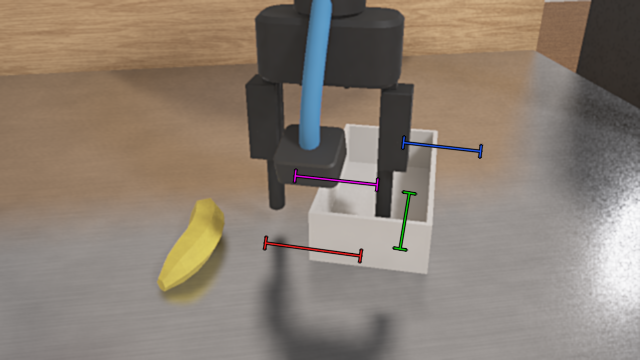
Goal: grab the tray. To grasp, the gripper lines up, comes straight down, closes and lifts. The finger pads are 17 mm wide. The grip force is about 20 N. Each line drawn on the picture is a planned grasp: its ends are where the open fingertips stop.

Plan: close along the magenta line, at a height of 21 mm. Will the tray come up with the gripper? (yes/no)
yes

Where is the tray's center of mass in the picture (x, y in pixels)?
(380, 194)
